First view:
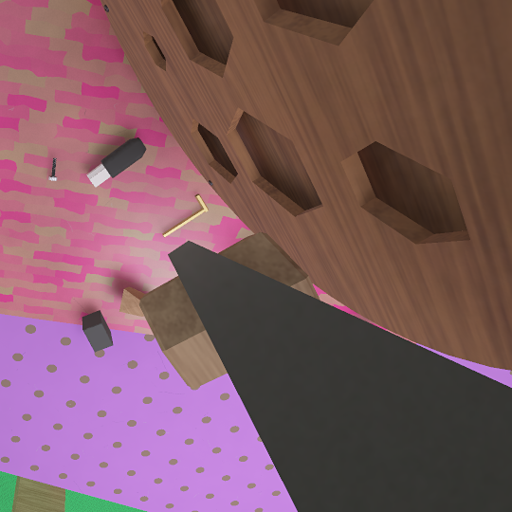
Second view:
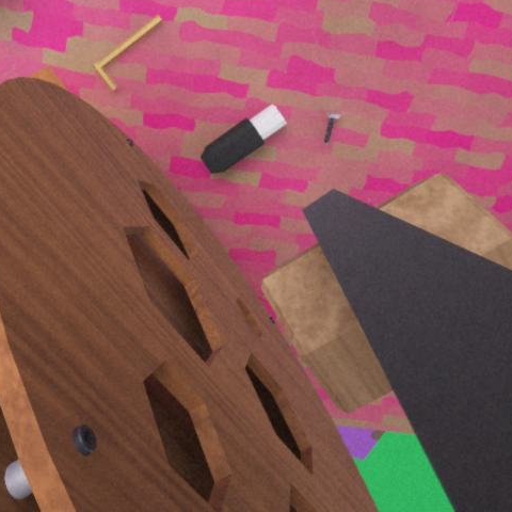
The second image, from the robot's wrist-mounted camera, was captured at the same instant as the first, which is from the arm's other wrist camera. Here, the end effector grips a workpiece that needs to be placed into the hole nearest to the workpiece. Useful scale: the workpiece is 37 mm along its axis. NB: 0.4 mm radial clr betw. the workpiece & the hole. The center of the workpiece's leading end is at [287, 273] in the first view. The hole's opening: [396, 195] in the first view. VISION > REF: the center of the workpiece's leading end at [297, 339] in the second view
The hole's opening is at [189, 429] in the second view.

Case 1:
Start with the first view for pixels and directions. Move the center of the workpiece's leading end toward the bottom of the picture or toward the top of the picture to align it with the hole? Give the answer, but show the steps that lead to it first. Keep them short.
Leading end at [287, 273], hole at [396, 195]
Gap along the axis ≈ 29.1 mm
Pushed straight in, it lands at [398, 209]
Its miss has a component of 13.9 px toward the bottom of the picture
Scale that way ≈ 4.67 px/mm
Offset = 13.9 / 4.67 = 3.0 mm
=> Up
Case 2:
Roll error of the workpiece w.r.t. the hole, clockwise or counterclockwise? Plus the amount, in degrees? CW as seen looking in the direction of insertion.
0 degrees
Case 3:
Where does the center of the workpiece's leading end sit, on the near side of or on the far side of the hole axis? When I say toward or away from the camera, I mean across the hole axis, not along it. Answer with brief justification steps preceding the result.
The first view: leading end at [287, 273], hole at [396, 195]
The second view: leading end at [297, 339], hole at [189, 429]
Let g be the gap along the axis, d the offset away from the first view's camera, and s the offset downward in the first view
s ≈ 3.0 mm
In the first view it looks 27.3 mm out along the axis: 0.88 g + 0.47 d - 0.01 s = 27.3
In the second view it looks -4.1 mm across the axis (down is positive): -0.99 d - 0.14 s = -4.1
Solving: g = 29.1 mm, d = 3.7 mm
=> Far side
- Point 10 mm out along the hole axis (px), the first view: [355, 219]
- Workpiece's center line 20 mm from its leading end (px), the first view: [218, 309]
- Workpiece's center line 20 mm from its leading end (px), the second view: [391, 285]
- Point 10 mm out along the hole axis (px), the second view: [230, 405]
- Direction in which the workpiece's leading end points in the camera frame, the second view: [-0.82, 0.55, 0.16]
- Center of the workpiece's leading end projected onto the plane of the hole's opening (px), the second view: [175, 411]
